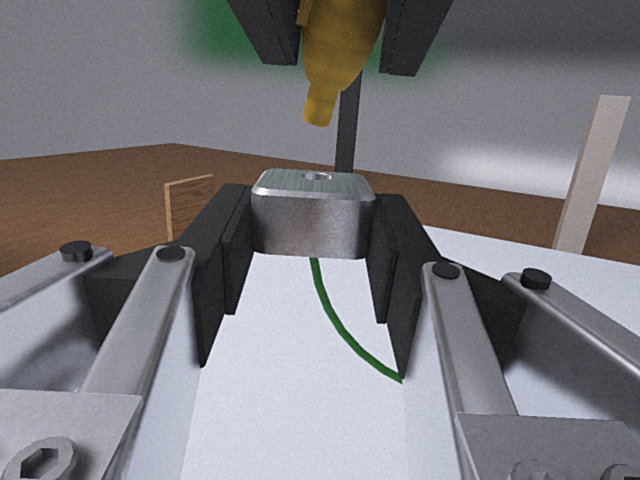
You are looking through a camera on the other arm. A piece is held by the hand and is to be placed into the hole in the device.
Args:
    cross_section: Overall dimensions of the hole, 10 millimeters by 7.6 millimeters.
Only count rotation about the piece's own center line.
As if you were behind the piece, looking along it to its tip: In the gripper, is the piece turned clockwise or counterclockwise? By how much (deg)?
Counterclockwise, 9°
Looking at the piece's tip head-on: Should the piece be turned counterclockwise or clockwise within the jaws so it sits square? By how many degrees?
Counterclockwise, 9°
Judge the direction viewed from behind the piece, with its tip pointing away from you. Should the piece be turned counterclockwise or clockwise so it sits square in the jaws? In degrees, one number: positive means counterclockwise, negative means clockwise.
-9
